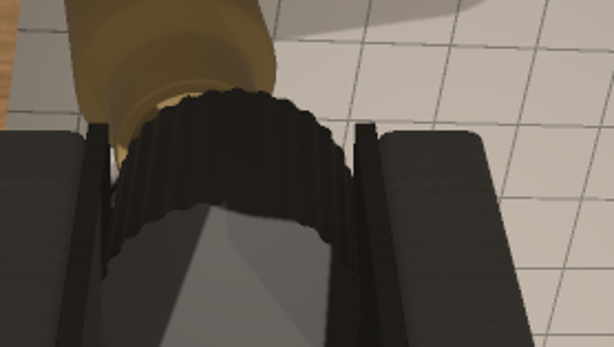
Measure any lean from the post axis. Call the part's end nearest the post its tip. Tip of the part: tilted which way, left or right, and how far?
10° to the right
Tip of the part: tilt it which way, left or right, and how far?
10° to the left
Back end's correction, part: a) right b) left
a
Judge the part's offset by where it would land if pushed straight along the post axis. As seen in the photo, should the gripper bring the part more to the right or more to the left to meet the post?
It should bring it more to the left.
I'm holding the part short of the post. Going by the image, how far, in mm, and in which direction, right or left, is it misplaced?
3.4 mm, right
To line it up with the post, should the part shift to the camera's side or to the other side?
the other side
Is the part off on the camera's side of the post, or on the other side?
the camera's side
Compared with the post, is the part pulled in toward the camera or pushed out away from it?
Pulled in
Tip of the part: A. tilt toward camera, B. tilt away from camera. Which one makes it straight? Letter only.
A
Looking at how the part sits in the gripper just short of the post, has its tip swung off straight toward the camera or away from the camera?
Its tip has swung 5° away from the camera.
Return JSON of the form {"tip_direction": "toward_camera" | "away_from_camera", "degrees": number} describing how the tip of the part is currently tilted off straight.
{"tip_direction": "away_from_camera", "degrees": 5}
